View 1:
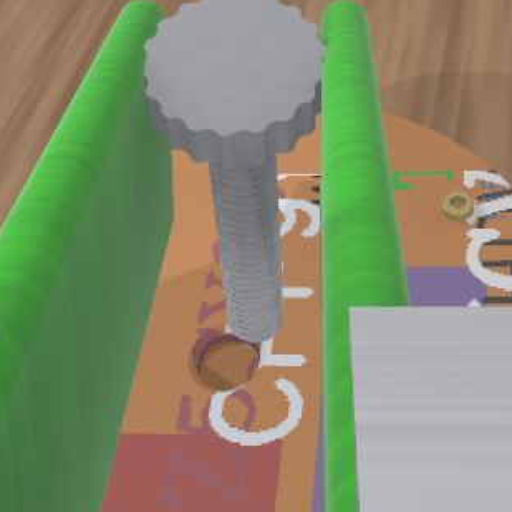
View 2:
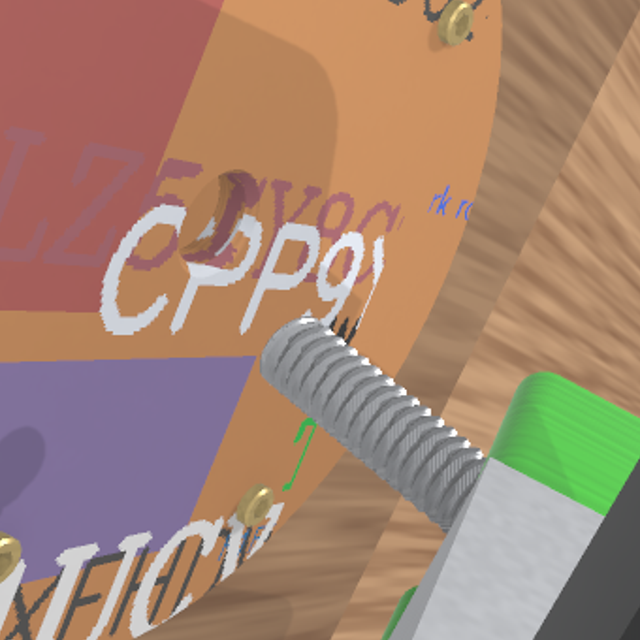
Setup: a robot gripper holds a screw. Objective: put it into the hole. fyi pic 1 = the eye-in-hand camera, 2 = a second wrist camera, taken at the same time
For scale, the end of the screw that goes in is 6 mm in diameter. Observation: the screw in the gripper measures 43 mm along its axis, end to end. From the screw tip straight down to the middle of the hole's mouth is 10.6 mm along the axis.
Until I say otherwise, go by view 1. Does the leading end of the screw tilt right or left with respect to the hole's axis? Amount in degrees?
left, 4 degrees
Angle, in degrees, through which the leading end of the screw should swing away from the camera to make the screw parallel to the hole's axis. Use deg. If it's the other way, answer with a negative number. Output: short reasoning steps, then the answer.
Leading end at [255, 317]
30 mm back along its center line: [241, 153]
If it were straight, that would be at [202, 112]
The difference has a component of 45.5 px toward the camera
At about 7.94 px/mm, that's 45.5 / 7.94 = 5.7 mm
Its back end leans asin(5.7 / 30) = 11° that way, so its leading end points away from the camera
=> -11
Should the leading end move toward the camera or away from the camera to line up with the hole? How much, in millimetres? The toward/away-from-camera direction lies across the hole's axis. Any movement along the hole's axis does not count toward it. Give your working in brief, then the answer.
View 1: leading end at [255, 317], hole at [226, 357]
View 2: leading end at [289, 347], hole at [220, 224]
Let g be the gap along the axis, d the offset away from view 1's camera, and s the offset to the right in view 1
s ≈ 4.2 mm
In view 1 it looks 2.7 mm out along the axis: 0.58 g + 0.81 d - 0.02 s = 2.7
In view 2 it looks 8.3 mm out along the axis: 0.84 g + 0.45 d + 0.3 s = 8.3
Solving: g = 10.6 mm, d = -4.2 mm
=> away, 4.2 mm
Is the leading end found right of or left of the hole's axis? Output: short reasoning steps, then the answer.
Leading end at [255, 317], hole at [226, 357]
Gap along the axis ≈ 10.6 mm
Pushed straight in, it lands at [270, 375]
Its miss has a component of 37.4 px right
Scale that way ≈ 9.0 px/mm
Offset = 37.4 / 9.0 = 4.2 mm
=> right
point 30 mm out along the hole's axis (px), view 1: [173, 175]
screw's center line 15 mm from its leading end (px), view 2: [431, 465]
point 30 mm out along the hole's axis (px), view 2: [555, 395]
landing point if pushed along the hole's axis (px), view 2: [175, 287]
